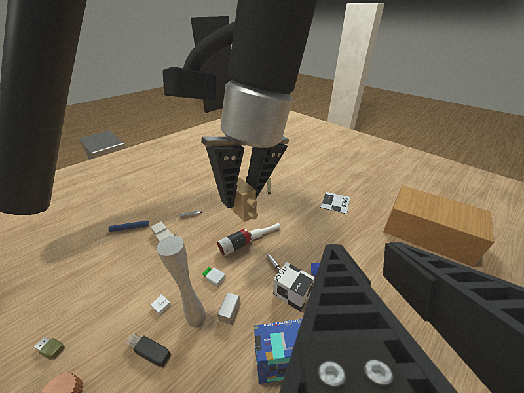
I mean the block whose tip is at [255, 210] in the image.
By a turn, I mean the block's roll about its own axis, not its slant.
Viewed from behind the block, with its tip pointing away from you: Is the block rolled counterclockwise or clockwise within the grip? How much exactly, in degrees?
Clockwise, 14.3 deg
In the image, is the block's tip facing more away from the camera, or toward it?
Toward
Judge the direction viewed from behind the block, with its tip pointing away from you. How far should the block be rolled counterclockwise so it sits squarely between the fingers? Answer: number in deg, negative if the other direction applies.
14.3
